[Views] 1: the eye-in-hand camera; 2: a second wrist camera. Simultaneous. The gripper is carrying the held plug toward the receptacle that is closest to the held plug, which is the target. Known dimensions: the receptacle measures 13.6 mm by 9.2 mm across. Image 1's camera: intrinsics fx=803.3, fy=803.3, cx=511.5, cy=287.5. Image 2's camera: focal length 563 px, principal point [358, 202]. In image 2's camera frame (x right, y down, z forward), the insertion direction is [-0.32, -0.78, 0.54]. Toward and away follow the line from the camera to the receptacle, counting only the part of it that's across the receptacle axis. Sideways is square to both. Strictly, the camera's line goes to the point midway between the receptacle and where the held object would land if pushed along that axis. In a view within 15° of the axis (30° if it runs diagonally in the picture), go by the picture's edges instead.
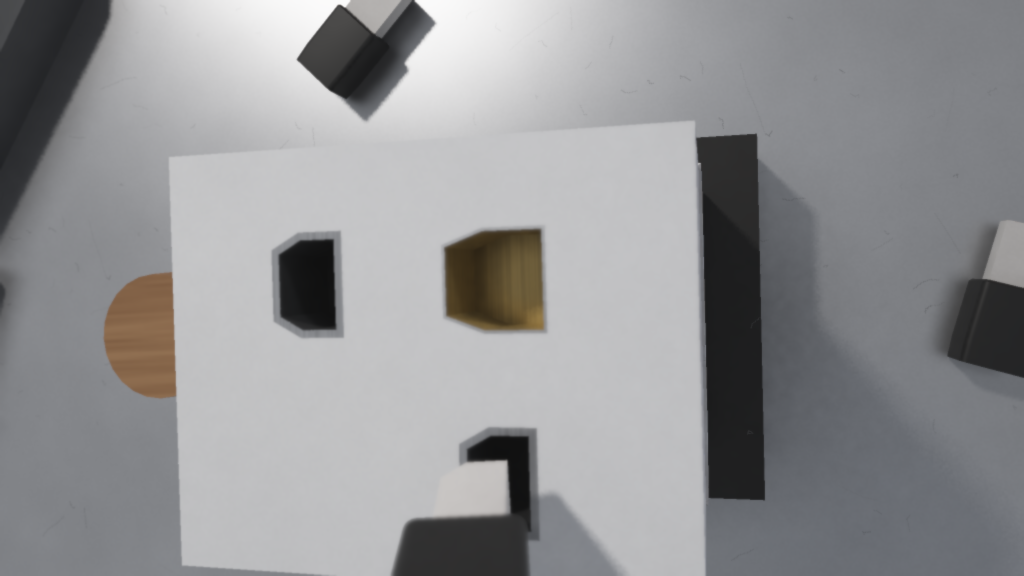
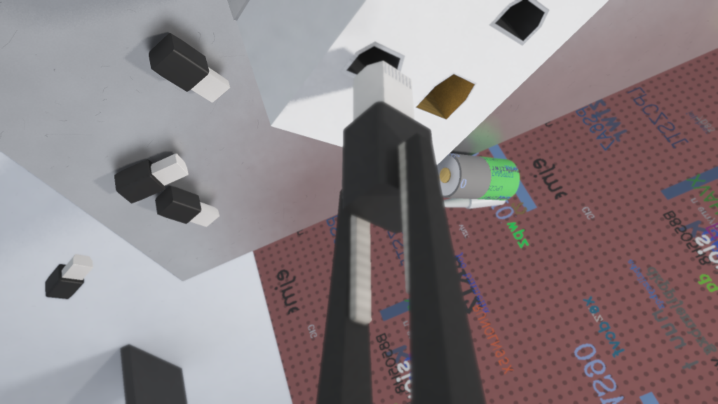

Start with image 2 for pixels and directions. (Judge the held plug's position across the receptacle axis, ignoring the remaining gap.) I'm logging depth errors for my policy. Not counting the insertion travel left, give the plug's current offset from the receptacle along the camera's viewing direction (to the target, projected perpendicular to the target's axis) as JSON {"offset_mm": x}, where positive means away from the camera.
{"offset_mm": -1.7}
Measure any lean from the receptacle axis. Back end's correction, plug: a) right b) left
a
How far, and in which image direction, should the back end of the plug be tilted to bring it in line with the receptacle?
18° to the right
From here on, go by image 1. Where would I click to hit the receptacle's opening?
[498, 482]
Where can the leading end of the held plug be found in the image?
[476, 506]
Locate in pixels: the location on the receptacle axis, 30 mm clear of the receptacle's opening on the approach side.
[427, 555]
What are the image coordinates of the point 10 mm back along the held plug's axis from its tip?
[472, 548]
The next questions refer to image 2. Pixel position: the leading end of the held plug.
[385, 79]
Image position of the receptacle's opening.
[376, 65]
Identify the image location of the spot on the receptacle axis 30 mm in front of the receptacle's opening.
[420, 150]
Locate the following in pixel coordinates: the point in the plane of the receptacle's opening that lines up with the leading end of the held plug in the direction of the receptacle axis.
[375, 60]
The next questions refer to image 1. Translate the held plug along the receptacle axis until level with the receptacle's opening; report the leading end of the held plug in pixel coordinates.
[491, 491]
